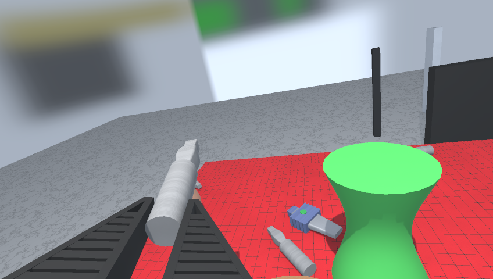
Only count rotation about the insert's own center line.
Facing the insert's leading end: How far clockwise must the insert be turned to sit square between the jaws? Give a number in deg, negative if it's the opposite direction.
-16.3
